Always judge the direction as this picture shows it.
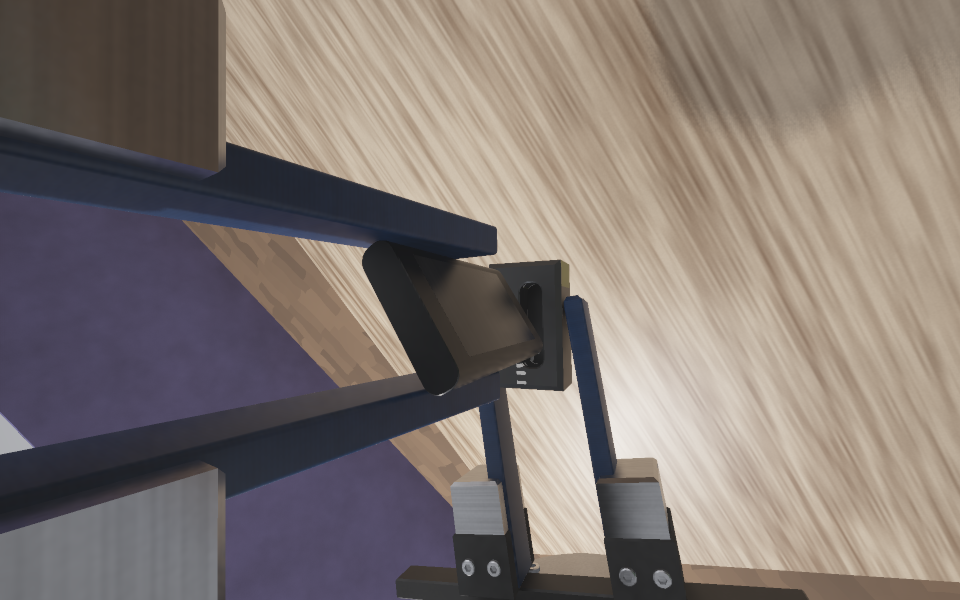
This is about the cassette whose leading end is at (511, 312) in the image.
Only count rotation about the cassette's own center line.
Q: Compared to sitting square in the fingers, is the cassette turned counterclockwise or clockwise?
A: counterclockwise

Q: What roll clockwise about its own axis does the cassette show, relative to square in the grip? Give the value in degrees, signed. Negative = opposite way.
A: -30.9
